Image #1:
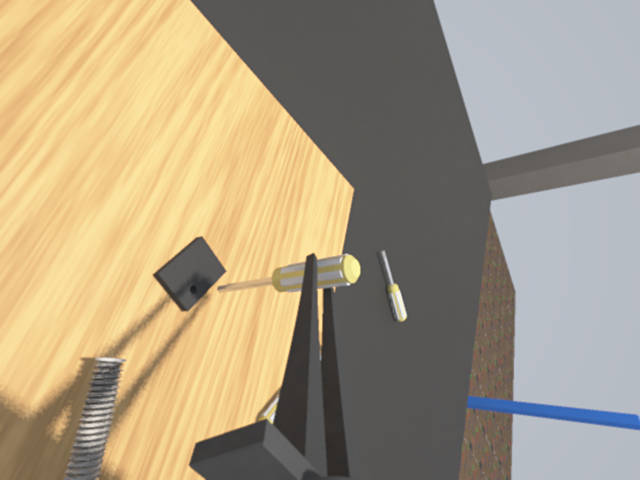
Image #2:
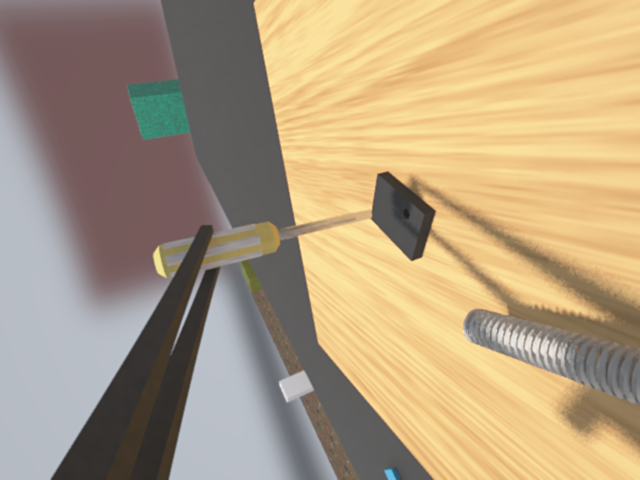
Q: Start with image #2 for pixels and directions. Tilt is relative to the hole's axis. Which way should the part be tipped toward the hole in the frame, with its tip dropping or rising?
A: rising
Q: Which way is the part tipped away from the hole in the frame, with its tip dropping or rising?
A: dropping
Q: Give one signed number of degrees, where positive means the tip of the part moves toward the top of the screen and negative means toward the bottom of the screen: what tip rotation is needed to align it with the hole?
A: 2.7
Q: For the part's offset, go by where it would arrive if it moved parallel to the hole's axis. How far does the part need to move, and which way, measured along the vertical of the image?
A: 6 mm toward the bottom
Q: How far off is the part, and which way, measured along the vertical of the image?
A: 6 mm toward the top
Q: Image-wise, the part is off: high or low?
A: High
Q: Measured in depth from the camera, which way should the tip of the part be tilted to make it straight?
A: Away from the camera
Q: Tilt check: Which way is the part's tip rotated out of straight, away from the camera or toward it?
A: The tip is rotated 2.7° toward the camera.
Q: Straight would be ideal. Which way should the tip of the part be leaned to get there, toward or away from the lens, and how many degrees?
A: Away from the lens, 2.7°
